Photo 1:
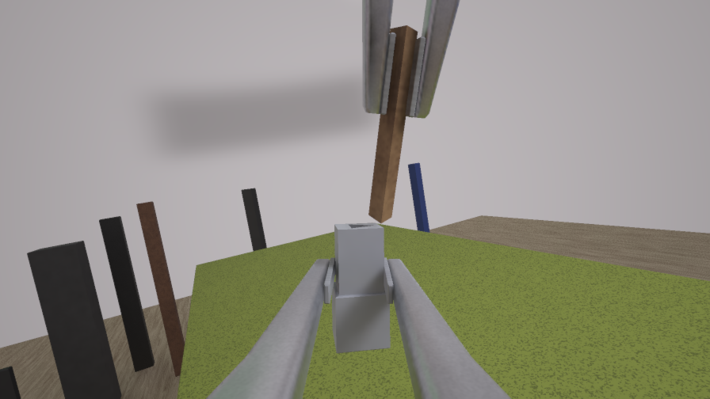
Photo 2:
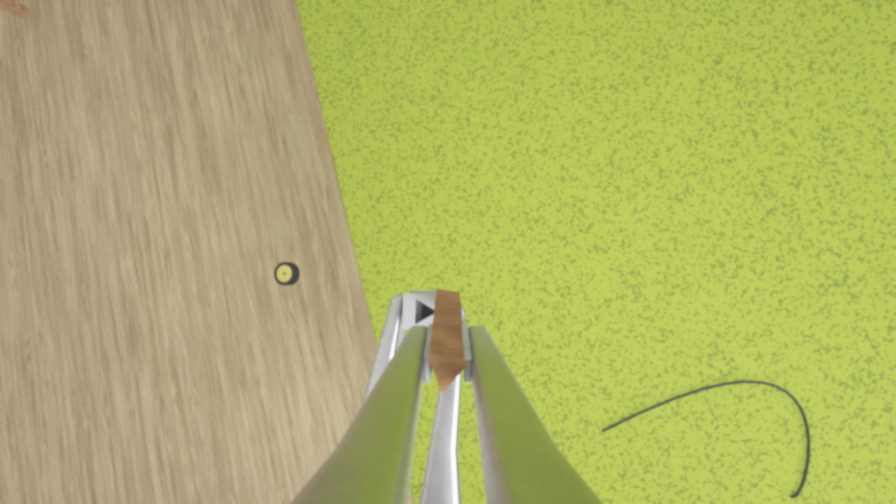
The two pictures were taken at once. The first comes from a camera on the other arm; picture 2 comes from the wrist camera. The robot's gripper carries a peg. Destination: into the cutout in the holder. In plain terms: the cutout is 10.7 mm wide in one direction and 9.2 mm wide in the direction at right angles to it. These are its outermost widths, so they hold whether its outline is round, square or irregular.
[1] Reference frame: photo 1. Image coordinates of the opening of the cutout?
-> [357, 226]

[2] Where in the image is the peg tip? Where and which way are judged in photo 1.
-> [380, 218]

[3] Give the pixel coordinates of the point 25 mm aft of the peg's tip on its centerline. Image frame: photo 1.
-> [388, 157]

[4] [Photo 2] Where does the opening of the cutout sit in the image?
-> [422, 311]

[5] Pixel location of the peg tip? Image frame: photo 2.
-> [447, 296]

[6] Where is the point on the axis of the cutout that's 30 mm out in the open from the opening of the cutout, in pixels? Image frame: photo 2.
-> [410, 315]

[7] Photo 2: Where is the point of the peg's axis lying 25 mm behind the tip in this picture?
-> [446, 316]

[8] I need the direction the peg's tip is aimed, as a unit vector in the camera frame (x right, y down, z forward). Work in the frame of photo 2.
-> [-0.01, -0.16, 0.99]

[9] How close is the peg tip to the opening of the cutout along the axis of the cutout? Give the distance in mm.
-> 1.8 mm

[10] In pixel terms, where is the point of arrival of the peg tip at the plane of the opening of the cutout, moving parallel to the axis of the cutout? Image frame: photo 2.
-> [447, 296]

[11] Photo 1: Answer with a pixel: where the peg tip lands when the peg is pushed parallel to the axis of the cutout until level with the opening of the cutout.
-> [380, 222]

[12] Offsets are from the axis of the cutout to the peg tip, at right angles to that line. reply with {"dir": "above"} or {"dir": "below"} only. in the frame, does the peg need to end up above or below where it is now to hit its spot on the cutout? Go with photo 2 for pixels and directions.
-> {"dir": "below"}

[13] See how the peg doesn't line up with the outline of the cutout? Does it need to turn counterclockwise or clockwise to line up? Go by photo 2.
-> clockwise

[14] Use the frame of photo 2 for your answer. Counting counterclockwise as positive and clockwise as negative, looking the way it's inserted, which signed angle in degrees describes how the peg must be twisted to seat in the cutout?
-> -20.5°

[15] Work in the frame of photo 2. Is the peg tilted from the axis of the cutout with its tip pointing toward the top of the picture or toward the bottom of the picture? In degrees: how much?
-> 15.2° up

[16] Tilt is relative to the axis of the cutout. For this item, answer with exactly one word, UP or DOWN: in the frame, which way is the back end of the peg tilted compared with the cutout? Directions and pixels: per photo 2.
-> DOWN

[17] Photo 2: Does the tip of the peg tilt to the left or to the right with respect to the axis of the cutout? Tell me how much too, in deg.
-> 4.1° left

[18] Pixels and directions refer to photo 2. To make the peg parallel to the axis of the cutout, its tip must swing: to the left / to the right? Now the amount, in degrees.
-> 4.1° right

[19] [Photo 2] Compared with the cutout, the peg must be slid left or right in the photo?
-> Left
